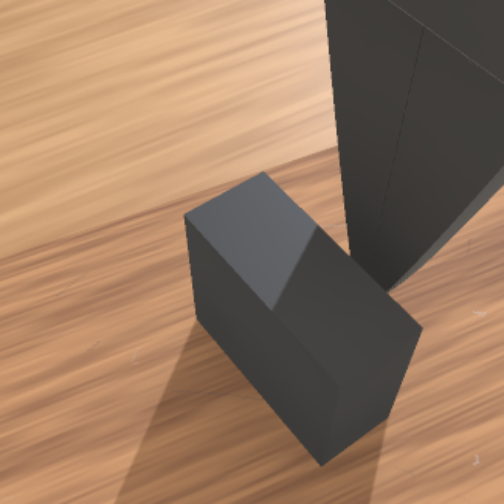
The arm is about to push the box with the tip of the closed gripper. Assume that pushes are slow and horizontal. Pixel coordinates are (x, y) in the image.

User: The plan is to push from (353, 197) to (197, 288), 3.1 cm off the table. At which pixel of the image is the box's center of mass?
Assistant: (293, 322)

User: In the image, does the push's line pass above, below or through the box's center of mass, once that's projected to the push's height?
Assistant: Above it

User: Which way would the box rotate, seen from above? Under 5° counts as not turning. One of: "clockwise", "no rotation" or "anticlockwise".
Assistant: anticlockwise
